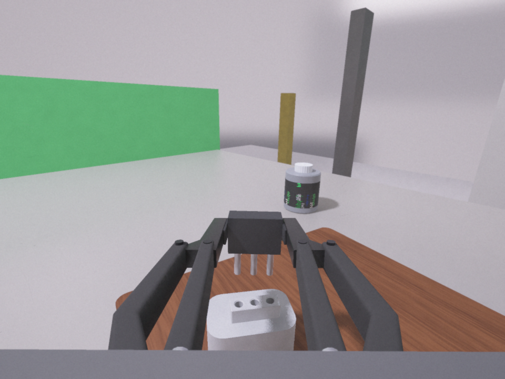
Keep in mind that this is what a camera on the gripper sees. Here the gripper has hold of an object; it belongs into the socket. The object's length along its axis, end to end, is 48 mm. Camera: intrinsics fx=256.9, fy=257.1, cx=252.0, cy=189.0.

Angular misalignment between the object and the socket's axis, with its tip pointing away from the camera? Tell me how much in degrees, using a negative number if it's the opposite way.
-1
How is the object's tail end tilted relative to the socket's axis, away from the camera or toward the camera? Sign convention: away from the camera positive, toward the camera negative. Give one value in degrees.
1
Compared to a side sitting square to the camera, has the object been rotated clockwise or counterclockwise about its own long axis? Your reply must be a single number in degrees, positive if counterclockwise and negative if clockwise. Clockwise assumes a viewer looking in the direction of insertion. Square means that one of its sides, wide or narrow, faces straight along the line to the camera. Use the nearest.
1
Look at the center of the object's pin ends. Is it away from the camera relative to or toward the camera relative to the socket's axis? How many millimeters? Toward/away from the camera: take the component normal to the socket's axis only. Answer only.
6 mm away
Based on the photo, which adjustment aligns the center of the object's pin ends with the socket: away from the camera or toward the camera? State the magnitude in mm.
6 mm toward
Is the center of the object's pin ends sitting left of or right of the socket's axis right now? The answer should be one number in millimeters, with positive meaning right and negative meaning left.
-1
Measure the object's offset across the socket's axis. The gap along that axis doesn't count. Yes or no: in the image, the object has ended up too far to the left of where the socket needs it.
Yes
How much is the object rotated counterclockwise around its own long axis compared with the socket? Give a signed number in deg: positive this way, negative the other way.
-11
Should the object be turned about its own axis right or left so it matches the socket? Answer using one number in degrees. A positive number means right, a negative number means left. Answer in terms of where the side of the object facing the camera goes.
11
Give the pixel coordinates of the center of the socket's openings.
(254, 301)
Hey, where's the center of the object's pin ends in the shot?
(253, 273)
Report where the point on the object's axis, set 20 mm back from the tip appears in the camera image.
(254, 249)
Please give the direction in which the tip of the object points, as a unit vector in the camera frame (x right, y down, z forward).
[-0.02, 0.95, 0.30]
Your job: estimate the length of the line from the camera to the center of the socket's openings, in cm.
21.2 cm
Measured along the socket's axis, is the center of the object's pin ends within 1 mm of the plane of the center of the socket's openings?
no
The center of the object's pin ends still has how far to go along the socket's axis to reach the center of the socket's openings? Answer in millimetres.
21 mm
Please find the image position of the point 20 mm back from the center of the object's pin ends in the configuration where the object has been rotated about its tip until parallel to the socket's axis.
(254, 250)
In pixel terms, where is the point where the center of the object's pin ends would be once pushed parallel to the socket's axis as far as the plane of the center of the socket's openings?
(253, 296)
